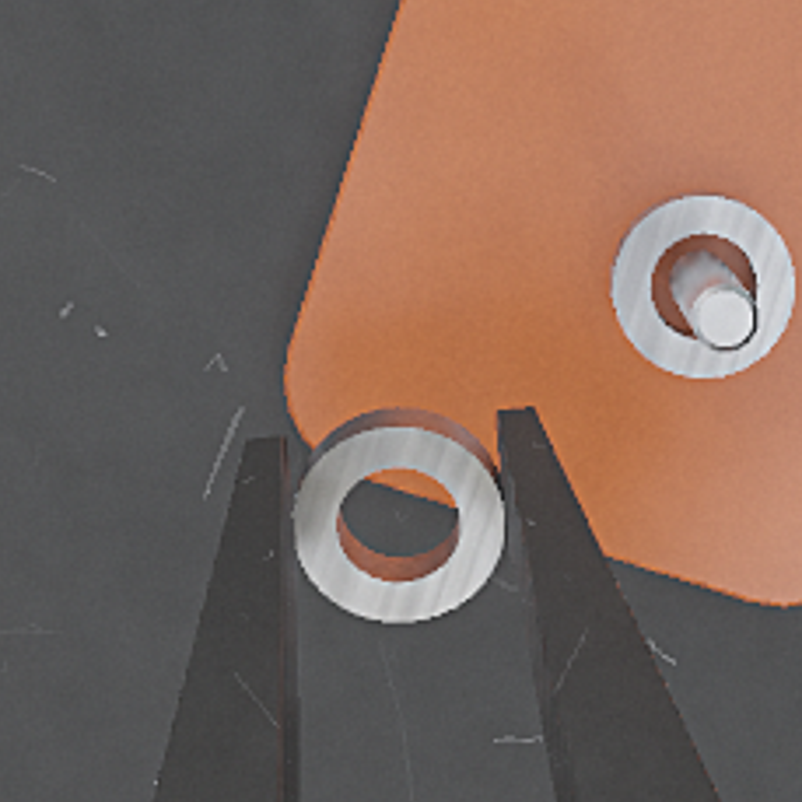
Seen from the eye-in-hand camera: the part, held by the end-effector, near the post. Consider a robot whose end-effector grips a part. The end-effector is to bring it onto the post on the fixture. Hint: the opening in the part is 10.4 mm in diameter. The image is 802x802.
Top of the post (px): (725, 319)
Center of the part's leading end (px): (400, 502)
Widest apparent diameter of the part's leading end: 206 px
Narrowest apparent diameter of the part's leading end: 189 px
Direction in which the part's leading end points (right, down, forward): [-0.02, -0.20, 0.98]

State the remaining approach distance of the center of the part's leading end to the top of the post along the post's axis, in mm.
Can't tell exactly when looking along the axis: probably 0 to 8 mm. A look from the side would help.
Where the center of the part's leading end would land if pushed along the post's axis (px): (403, 487)
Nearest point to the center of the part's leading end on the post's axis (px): (732, 329)

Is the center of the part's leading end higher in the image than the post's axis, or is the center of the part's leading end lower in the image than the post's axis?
Lower

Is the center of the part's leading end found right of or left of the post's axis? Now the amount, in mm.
28.5 mm left

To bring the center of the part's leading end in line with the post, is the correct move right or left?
Right

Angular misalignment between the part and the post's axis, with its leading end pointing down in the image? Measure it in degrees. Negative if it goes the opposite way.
-11

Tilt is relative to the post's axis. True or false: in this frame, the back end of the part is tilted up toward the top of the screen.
False
